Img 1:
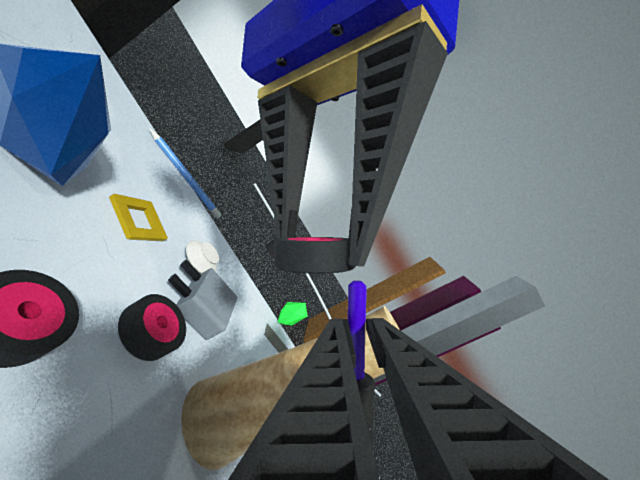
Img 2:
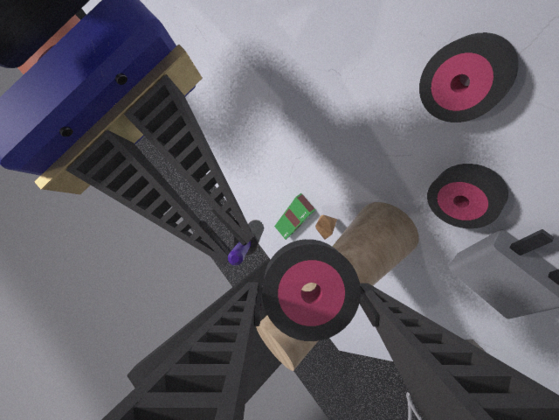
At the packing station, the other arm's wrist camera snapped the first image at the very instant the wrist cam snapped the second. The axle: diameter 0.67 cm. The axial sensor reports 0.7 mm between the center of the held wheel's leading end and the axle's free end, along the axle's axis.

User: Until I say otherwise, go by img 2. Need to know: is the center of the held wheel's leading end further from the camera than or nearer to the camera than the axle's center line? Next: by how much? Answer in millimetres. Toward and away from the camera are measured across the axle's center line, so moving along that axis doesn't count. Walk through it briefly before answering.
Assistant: Img 2: leading end at (307, 282), axle at (234, 258)
Img 1: leading end at (314, 266), axle at (357, 281)
Let g be the gap along the axis, d the offset away from img 2's camera, and s the offset to the right in img 2
s ≈ 32.0 mm
In img 2 it looks -8.5 mm out along the axis: 0.28 g + 0.83 d - 0.48 s = -8.5
In img 1 it looks 6.0 mm out along the axis: 0.98 g + 0.16 d + 0.13 s = 6.0
Solving: g = 0.6 mm, d = 8.1 mm
So: 8.1 mm further
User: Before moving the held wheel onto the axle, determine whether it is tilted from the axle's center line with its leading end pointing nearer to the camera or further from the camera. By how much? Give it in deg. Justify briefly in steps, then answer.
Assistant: Leading end at (307, 282)
10 mm back along its center line: (310, 290)
If it were straight, that would be at (310, 290)
The difference has a component of 0.0 px nearer to the camera
At about 2.5 px/mm, that's 0.0 / 2.5 = 0.0 mm
Its tail end leans asin(0.0 / 10) = 0° that way
So: 0°
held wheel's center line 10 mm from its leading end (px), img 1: (315, 245)
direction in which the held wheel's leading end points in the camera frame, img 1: [-0.01, 1.00, 0.07]
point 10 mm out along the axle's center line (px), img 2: (230, 264)
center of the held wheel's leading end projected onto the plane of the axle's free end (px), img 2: (307, 281)
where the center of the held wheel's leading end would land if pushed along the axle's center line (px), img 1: (314, 268)
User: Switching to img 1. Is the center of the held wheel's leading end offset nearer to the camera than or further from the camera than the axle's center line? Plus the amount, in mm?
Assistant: 28.0 mm further
